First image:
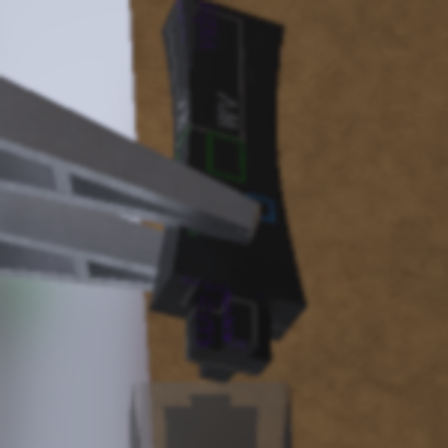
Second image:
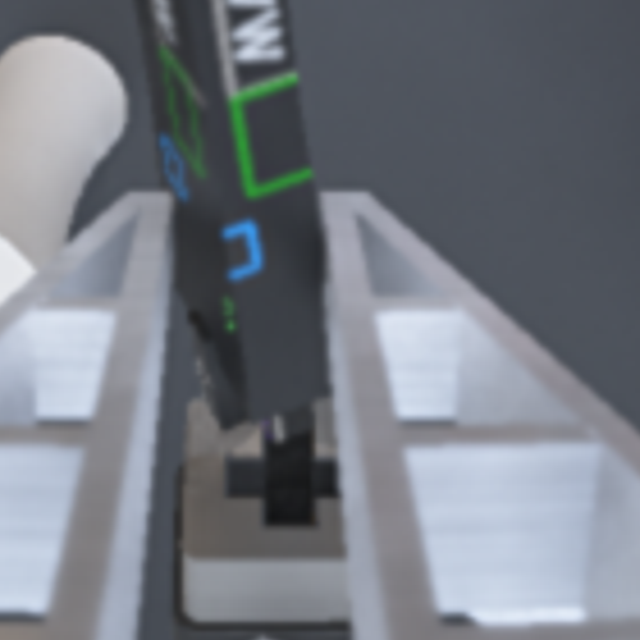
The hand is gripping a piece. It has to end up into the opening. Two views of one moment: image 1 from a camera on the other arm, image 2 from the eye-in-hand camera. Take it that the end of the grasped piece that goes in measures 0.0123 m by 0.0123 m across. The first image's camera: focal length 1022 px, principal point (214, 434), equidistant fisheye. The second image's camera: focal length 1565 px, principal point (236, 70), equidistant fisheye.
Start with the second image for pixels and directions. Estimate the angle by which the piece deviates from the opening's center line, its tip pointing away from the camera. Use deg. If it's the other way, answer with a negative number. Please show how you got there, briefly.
Tip at (270, 396)
30 mm back along its center line: (232, 165)
If it were straight, that would be at (272, 162)
The difference has a component of 1.7 px toward the camera
At about 7.3 px/mm, that's 1.7 / 7.3 = 0.2 mm
Its rear end leans asin(0.2 / 30) = 0° that way
=> 0
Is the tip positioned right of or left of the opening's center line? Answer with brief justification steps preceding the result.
Tip at (270, 396), opening at (289, 475)
Gap along the axis ≈ 9.4 mm
Pushed straight in, it lands at (269, 456)
Its miss has a component of 20.3 px left
Scale that way ≈ 9.73 px/mm
Offset = 20.3 / 9.73 = 2.1 mm
=> Left
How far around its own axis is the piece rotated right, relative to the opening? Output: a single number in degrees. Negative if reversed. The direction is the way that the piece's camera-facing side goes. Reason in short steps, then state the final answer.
Across its tip, its midline runs from (215, 417) to (323, 375)
Matched to the opening, that would run from (211, 400) to (328, 391)
So it's rolled about 23° right
=> 23
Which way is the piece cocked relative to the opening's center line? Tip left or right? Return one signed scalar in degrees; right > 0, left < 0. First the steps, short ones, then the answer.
Tip at (270, 396)
30 mm back along its center line: (232, 165)
If it were straight, that would be at (272, 162)
The difference has a component of 40.1 px left
At about 11.55 px/mm, that's 40.1 / 11.55 = 3.5 mm
Its rear end leans asin(3.5 / 30) = 7° that way, so its tip points right
=> 7
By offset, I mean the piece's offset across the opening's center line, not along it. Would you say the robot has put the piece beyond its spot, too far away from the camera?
Yes
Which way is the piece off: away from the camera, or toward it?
away
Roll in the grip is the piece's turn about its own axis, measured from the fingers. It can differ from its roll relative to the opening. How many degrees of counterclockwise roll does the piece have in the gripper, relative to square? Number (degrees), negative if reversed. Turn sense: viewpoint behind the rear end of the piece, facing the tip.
23
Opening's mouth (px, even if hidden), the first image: (211, 414)
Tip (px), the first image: (228, 362)
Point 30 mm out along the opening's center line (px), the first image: (211, 238)
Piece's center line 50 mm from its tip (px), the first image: (225, 128)
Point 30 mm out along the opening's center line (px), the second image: (294, 262)
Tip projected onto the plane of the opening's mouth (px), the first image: (229, 420)
